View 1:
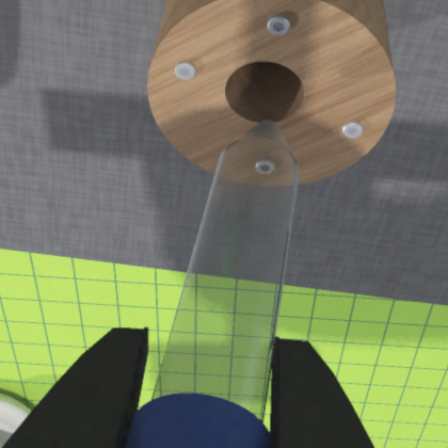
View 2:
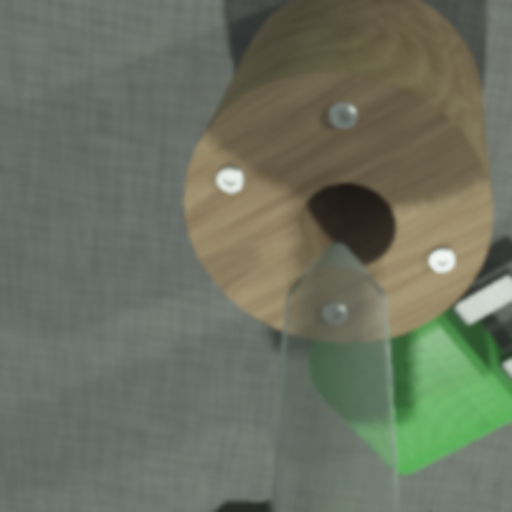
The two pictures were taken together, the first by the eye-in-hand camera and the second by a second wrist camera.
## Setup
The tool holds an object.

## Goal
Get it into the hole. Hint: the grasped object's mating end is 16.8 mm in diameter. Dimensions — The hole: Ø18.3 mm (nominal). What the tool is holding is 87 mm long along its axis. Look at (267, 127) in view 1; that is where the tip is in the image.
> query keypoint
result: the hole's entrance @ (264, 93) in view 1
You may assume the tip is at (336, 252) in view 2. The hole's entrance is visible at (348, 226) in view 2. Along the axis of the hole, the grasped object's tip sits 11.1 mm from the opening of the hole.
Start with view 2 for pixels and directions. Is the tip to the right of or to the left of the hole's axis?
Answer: Left
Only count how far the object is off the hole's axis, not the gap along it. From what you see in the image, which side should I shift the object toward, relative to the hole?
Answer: The right
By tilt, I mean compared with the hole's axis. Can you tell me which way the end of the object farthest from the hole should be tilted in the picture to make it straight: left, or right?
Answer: Left
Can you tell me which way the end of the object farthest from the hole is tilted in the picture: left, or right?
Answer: Right
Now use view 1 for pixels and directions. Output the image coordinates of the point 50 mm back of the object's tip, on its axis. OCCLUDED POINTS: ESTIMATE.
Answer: (231, 298)
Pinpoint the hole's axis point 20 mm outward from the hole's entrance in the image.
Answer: (260, 152)
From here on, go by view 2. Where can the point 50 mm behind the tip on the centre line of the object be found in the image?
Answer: (335, 469)
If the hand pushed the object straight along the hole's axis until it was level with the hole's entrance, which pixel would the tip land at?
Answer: (342, 222)
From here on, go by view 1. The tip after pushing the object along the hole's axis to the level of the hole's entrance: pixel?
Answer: (269, 96)
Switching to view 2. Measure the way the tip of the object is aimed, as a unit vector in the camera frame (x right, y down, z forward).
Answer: [-0.08, -0.59, 0.80]
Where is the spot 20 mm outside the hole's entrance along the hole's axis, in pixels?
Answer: (338, 283)
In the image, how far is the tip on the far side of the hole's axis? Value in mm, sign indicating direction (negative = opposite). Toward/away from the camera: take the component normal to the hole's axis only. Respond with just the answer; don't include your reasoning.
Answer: -0.6
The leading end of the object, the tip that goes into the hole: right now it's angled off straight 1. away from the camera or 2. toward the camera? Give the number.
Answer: 2
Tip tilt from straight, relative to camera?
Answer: 4° toward the camera.
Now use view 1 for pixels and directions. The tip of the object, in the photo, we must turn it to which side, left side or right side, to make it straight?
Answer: left
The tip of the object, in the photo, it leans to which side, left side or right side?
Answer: right
